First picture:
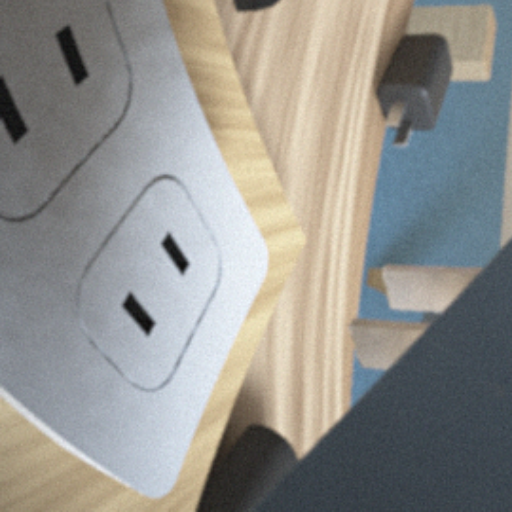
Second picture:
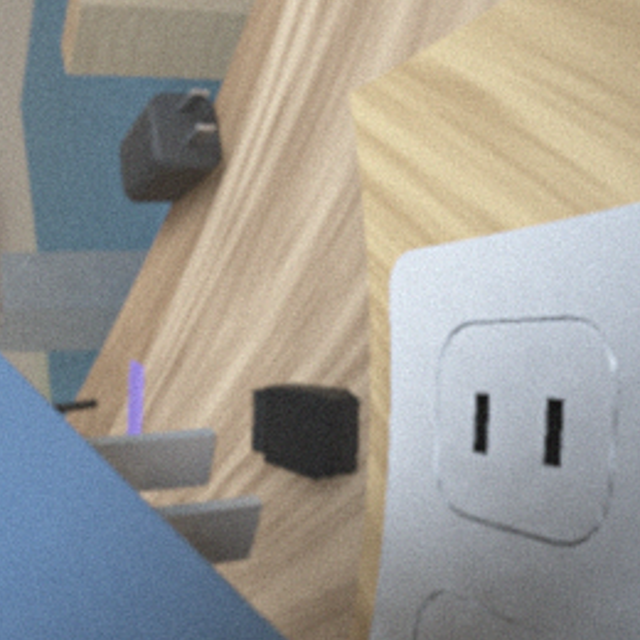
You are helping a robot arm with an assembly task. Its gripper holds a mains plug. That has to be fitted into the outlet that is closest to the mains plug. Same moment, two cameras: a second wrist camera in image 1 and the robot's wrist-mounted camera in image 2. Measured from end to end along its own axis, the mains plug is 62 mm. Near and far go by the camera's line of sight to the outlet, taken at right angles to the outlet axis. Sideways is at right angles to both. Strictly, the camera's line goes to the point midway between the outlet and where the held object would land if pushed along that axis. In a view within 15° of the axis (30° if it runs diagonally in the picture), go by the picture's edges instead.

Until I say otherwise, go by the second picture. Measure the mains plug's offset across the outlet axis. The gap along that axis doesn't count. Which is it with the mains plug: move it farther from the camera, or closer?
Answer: Move it closer to the camera, 1.7 mm.
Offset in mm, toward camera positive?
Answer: -1.7 mm
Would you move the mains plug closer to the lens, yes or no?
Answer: Yes
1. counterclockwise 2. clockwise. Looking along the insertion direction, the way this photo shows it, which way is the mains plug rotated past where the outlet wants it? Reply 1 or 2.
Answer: 2
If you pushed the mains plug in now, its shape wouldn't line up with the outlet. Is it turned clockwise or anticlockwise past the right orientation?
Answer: It's turned clockwise past it.
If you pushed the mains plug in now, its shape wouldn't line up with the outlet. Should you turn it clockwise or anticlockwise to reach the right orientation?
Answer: Turn it anticlockwise.
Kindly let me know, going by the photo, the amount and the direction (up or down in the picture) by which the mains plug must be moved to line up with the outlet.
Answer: Up, 0.6 mm
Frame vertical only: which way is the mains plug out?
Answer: Toward the bottom
